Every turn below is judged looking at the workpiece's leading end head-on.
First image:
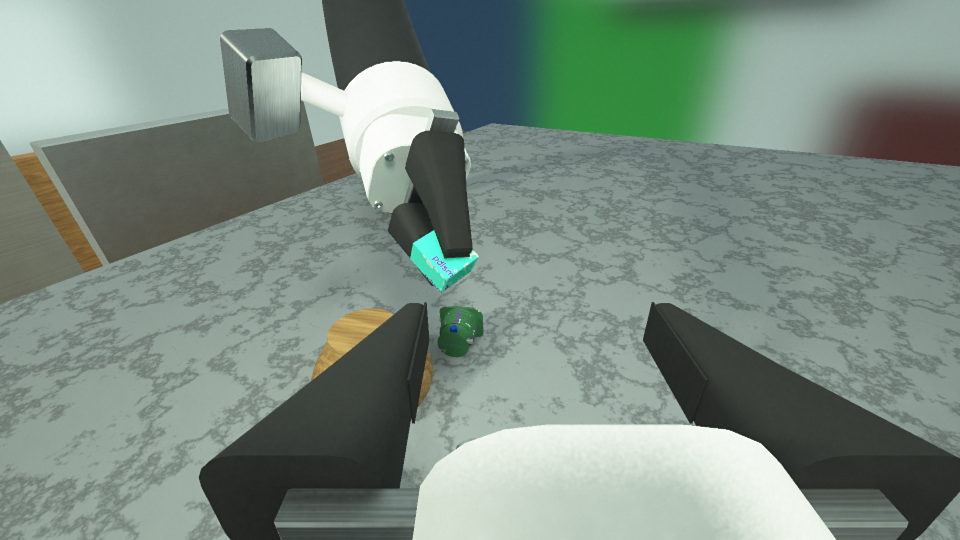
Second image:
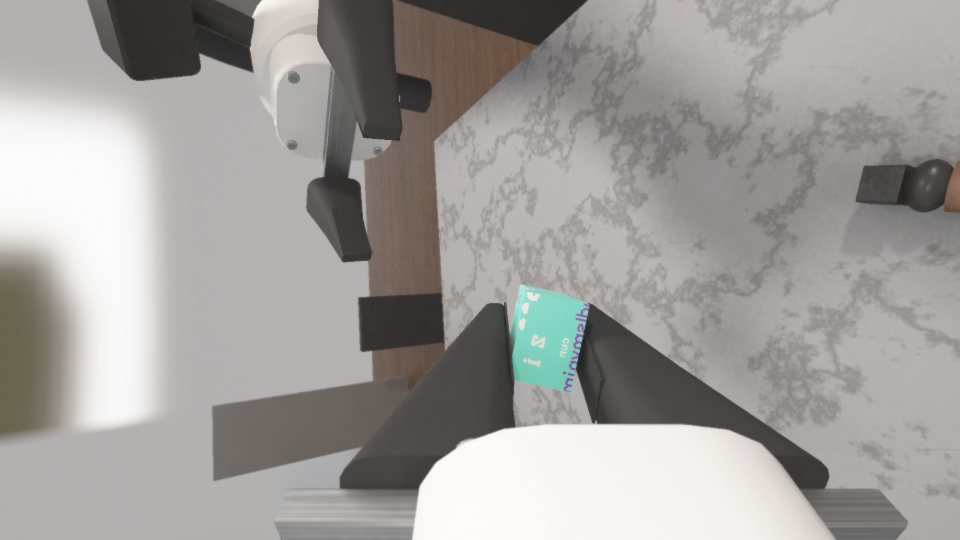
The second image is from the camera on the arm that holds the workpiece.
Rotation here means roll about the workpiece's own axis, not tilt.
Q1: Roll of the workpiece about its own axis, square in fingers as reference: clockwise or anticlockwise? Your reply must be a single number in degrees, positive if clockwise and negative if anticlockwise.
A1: -12
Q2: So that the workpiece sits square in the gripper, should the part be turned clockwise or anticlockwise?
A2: Clockwise
